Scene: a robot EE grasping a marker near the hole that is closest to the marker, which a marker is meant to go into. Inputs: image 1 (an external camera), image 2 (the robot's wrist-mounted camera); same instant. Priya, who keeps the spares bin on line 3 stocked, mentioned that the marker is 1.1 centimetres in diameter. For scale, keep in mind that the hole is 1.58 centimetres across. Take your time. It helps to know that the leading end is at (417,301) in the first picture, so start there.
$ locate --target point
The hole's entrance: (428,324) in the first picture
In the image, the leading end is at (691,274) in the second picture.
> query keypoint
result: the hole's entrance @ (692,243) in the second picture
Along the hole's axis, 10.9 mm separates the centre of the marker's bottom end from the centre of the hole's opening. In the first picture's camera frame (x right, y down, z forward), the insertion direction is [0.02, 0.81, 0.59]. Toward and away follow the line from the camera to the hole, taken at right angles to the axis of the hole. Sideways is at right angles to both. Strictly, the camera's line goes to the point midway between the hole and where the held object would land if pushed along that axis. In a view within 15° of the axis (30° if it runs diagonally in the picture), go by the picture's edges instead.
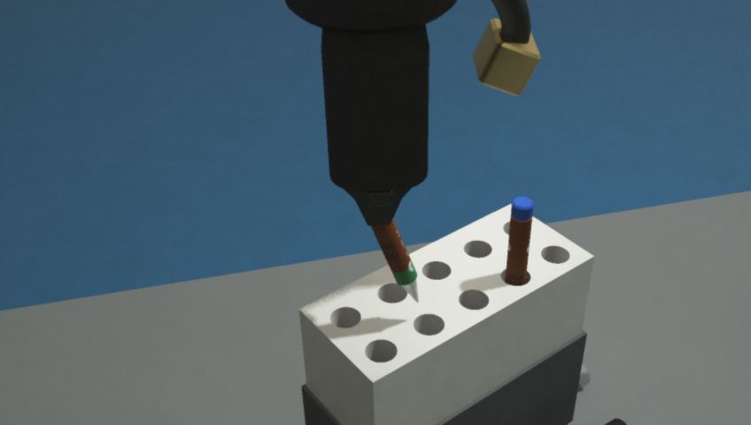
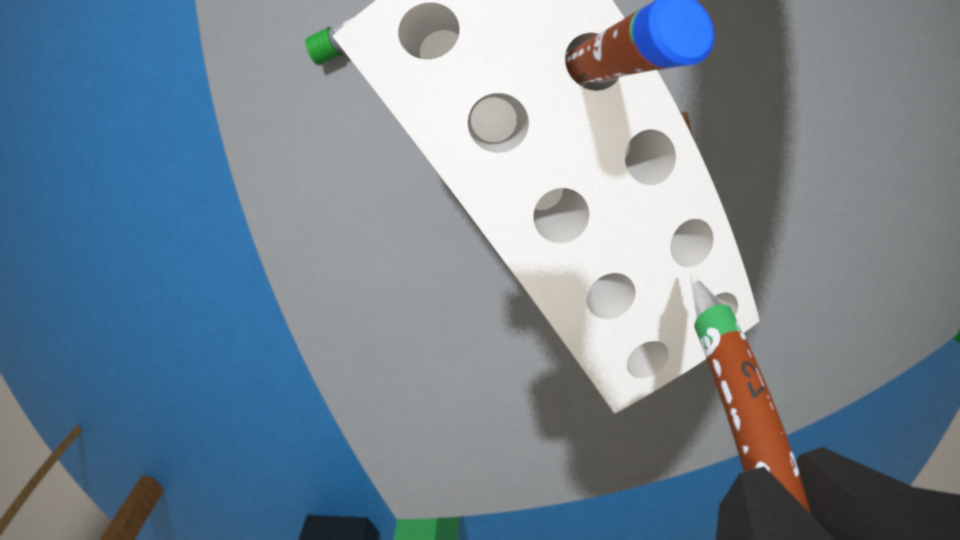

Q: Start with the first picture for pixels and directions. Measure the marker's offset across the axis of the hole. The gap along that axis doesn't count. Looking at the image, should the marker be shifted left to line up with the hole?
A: No
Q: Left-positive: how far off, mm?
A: 5.8 mm
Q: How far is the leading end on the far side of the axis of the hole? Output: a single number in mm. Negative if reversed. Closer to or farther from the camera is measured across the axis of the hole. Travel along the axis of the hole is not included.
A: 4.6
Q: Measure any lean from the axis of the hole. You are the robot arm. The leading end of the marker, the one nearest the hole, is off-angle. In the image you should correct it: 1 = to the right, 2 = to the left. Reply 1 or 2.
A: 2
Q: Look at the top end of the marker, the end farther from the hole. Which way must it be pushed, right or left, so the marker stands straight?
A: Right
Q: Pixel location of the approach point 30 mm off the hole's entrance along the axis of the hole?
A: (429,278)
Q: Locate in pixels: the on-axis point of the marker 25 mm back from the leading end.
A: (401,265)
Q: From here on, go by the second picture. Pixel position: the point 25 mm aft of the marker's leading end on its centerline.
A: (724,345)
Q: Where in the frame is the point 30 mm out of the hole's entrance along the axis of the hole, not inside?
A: (747,285)
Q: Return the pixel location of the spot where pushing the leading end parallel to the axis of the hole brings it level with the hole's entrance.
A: (675,260)
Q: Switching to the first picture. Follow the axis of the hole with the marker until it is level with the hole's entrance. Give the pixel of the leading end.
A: (417,317)
